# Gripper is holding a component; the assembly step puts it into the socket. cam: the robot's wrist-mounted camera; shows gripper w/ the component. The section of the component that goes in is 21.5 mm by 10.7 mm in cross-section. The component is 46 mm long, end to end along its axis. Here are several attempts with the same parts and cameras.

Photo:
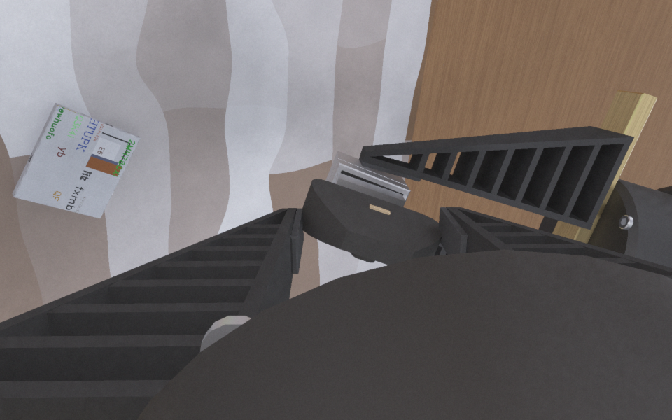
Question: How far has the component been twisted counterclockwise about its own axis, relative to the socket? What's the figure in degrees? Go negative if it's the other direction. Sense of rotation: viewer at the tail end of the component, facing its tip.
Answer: 2.3

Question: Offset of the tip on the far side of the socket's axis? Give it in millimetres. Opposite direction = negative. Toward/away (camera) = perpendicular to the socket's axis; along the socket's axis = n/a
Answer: -1.6

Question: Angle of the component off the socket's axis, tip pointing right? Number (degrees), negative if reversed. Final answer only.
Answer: 0.0
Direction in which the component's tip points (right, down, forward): [-0.01, -0.29, 0.96]

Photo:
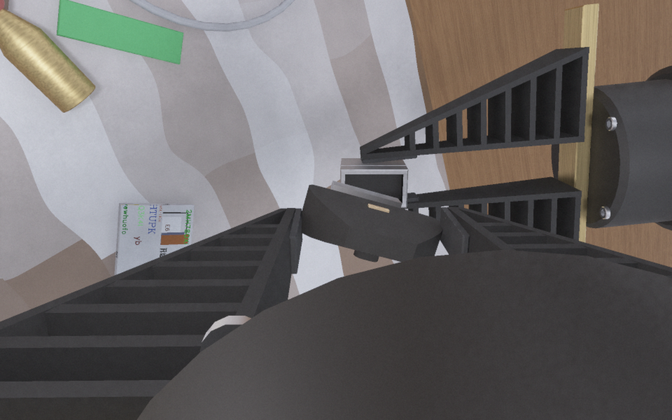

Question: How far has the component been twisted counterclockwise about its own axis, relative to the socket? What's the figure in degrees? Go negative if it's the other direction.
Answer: -16.2

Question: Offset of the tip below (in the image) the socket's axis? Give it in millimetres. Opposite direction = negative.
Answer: -2.4

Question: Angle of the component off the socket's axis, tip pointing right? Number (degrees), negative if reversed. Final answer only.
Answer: -4.8
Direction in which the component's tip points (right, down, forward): [-0.05, -0.21, 0.98]

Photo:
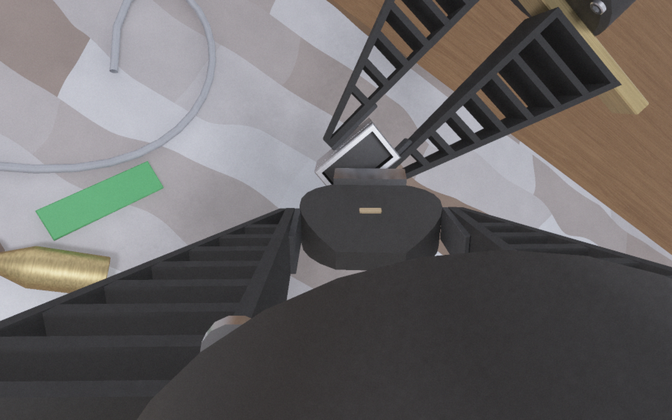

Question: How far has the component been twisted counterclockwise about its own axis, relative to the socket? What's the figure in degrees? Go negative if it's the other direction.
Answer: -39.5

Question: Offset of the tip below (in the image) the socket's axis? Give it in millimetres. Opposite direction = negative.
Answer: 3.7

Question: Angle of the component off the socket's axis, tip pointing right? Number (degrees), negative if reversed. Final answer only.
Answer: 2.9
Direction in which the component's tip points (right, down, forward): [0.06, -0.44, 0.89]
